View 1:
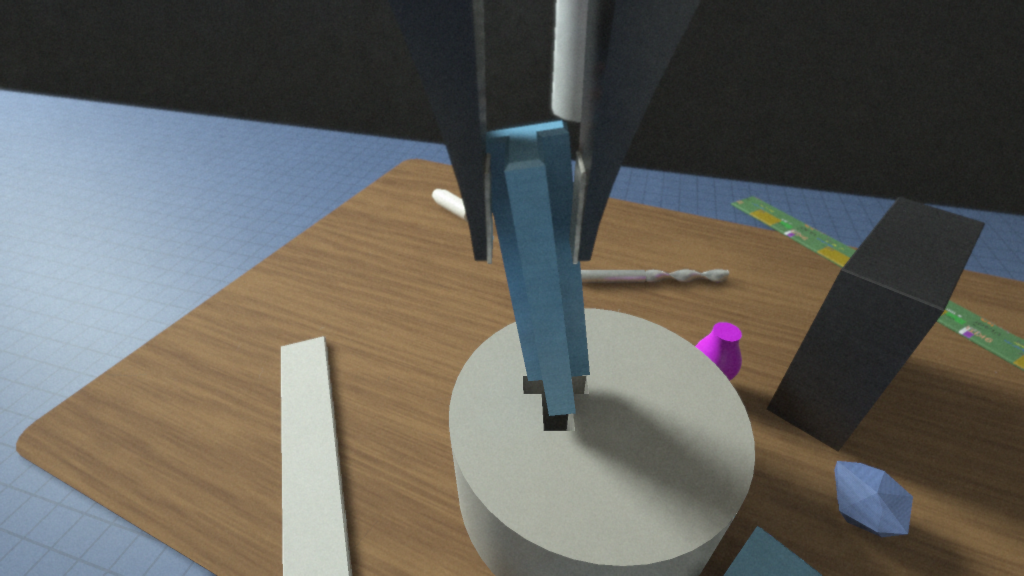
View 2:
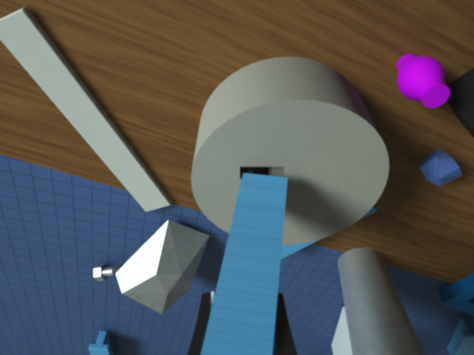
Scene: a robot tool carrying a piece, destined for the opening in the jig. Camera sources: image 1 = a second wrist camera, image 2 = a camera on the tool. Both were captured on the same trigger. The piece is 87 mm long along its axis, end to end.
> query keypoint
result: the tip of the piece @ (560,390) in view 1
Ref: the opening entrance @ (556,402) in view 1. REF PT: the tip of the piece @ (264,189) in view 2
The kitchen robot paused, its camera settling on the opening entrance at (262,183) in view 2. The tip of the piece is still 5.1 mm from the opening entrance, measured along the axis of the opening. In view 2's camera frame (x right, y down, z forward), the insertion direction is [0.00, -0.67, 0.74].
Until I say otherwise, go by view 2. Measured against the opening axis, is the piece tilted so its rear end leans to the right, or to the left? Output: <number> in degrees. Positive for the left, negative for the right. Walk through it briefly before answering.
Tip at (264,189)
50 mm back along its center line: (250,278)
If it were straight, that would be at (271,279)
The difference has a component of 20.2 px to the left
At about 2.6 px/mm, that's 20.2 / 2.6 = 7.8 mm
Its rear end leans asin(7.8 / 50) = 9° that way, so its tip points to the right
=> 9
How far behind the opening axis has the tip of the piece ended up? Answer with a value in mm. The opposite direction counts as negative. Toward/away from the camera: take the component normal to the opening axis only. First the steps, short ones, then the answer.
View 2: tip at (264,189), opening at (262,183)
View 1: tip at (560,390), opening at (556,402)
Let g be the gap along the axis, d the offset away from view 2's camera, and s the offset to the right in view 2
s ≈ 1.0 mm
In view 2 it looks 2.9 mm out along the axis: 0.69 g + 0.73 d = 2.9
In view 1 it looks 4.0 mm out along the axis: 0.61 g - 0.77 d + 0.19 s = 4.0
Solving: g = 5.1 mm, d = -0.9 mm
=> -0.9
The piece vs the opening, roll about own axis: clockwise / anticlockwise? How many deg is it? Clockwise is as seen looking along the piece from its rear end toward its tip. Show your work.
Across its tip, its midline runs from (245,187) to (283,191)
Matched to the opening, that would run from (245,187) to (283,191)
So it's rolled about 0°
=> 0°
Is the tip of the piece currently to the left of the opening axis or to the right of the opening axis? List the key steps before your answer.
Tip at (264,189), opening at (262,183)
Gap along the axis ≈ 5.1 mm
Pushed straight in, it lands at (264,182)
Its miss has a component of 1.9 px to the right
Scale that way ≈ 1.98 px/mm
Offset = 1.9 / 1.98 = 1.0 mm
=> right
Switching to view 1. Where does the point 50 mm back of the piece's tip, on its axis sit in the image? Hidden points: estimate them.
(542,273)
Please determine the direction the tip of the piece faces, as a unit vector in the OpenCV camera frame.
[0.16, 0.77, 0.62]
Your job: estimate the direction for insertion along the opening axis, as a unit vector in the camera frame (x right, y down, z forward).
[0.00, 0.78, 0.63]
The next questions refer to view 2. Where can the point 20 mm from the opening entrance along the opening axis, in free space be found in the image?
(264,213)
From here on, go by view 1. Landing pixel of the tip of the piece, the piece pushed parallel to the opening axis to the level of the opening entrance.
(559,399)
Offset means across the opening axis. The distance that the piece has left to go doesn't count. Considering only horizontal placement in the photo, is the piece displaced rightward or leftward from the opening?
It's displaced rightward.
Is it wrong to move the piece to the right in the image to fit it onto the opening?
Yes
